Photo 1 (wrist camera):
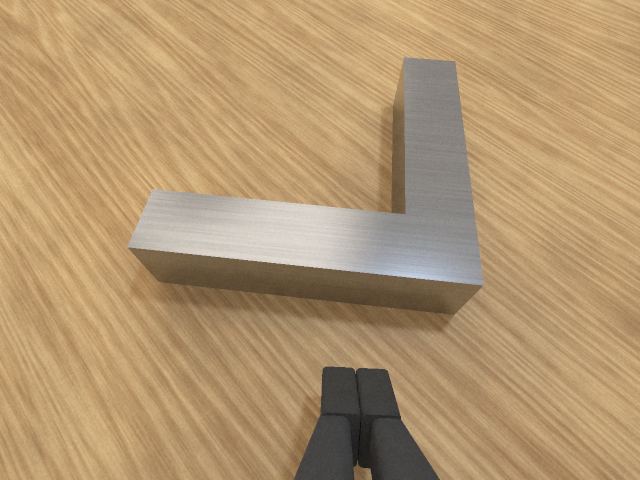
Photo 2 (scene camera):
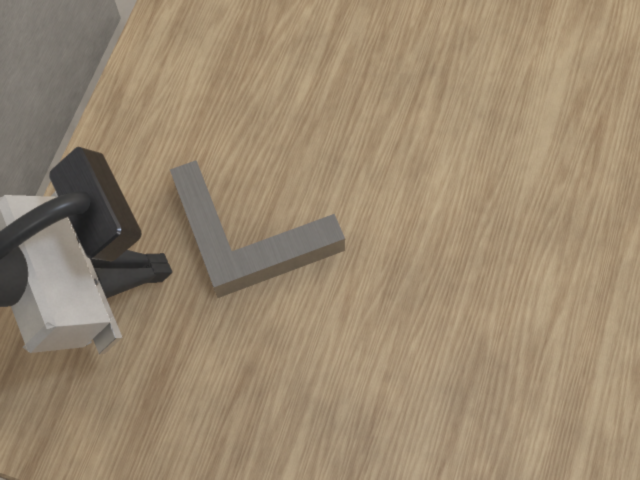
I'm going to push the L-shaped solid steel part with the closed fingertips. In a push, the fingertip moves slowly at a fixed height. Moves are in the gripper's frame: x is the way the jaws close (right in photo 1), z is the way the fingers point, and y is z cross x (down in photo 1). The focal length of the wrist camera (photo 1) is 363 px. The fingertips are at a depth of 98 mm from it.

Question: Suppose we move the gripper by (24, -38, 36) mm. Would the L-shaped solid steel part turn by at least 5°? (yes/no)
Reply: yes

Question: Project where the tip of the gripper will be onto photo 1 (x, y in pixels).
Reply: (422, 229)

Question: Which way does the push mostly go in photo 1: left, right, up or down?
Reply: up

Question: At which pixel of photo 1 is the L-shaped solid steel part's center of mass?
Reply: (364, 203)

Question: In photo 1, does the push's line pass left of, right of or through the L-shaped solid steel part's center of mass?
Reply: Right of it

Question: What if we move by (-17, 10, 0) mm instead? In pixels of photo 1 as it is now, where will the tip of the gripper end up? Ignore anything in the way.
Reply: (288, 421)
